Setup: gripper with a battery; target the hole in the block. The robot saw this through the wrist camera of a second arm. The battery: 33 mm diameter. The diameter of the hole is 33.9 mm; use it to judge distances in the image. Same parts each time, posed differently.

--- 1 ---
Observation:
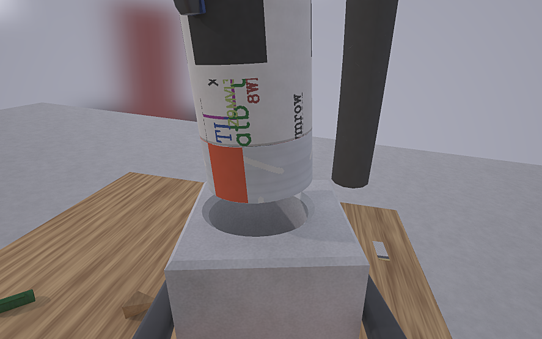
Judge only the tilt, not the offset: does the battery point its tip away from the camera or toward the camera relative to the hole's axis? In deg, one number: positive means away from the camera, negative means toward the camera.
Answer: 1

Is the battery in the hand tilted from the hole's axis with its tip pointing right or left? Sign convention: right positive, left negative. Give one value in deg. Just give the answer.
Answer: 3

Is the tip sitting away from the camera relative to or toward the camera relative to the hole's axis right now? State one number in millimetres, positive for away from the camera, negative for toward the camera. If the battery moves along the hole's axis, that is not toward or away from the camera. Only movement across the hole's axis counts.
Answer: -3

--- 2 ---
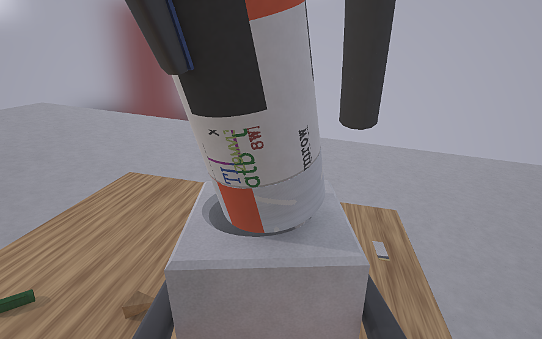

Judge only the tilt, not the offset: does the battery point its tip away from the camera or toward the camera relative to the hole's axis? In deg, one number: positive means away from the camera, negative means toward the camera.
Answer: 13

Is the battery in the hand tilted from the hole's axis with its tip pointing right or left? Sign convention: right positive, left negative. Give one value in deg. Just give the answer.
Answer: 10

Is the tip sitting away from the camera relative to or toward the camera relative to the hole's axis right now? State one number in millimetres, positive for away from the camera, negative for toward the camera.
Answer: -5

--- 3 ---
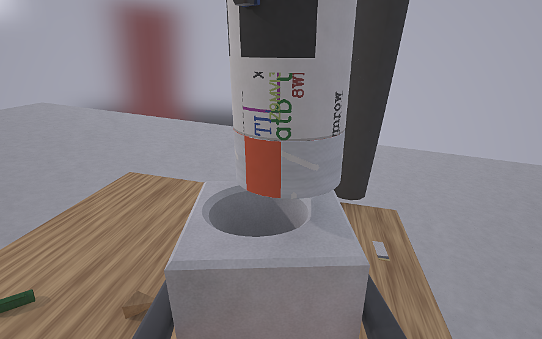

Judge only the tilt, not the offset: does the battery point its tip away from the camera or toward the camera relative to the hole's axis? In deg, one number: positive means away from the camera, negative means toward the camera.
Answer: 0

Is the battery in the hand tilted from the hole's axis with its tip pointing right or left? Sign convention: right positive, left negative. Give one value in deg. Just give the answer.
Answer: 0

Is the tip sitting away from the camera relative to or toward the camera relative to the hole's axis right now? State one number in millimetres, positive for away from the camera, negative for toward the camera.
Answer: -2

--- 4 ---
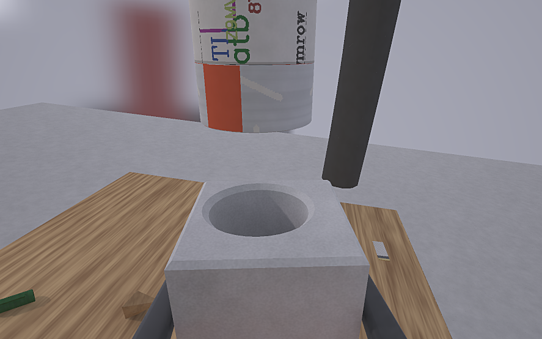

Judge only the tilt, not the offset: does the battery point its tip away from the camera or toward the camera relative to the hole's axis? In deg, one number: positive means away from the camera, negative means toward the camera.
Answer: 0

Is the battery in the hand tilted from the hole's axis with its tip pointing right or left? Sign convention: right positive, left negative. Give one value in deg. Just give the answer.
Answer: 0

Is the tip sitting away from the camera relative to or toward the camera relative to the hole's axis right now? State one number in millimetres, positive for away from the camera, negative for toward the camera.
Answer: 0

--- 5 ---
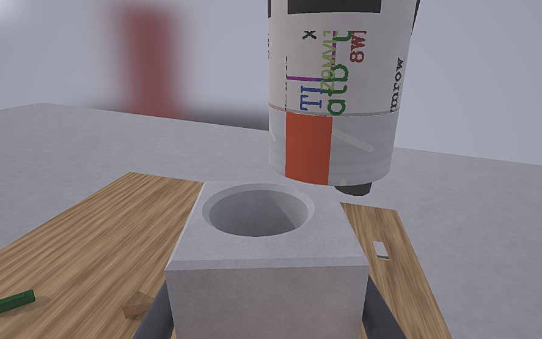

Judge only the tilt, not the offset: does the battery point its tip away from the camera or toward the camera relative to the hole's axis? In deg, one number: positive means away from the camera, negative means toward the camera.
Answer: 0

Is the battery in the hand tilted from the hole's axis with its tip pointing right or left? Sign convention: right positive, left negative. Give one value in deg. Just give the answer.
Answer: 0

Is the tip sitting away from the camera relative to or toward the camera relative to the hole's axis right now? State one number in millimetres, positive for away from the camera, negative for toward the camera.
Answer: -11

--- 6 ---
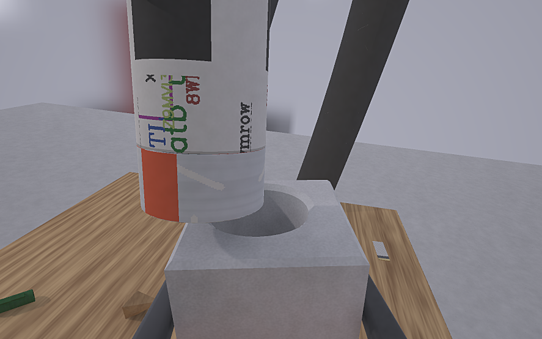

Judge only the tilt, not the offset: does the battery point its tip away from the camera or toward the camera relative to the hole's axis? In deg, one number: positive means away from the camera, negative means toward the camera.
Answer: -9

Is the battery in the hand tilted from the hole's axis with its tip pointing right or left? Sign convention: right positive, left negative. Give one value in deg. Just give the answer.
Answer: -4

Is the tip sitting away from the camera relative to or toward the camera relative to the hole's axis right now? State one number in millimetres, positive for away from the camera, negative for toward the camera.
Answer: -13

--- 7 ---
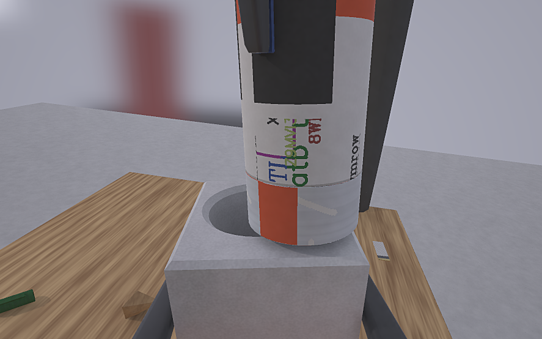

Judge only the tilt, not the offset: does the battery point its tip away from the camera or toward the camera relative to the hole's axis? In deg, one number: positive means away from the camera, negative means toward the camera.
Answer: -3

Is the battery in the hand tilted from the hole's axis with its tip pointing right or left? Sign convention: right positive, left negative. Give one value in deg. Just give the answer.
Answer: 1

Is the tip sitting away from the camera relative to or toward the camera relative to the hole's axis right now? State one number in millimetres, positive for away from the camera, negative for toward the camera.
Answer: -11

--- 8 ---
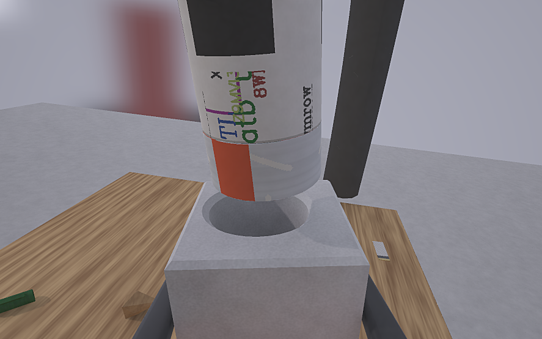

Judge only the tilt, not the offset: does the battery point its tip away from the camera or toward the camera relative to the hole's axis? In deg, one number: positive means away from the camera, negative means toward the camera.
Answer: 5

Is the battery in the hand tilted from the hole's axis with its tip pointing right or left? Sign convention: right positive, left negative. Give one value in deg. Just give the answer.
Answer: 4

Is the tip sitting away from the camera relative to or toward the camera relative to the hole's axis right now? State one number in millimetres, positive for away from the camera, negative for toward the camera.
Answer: -6
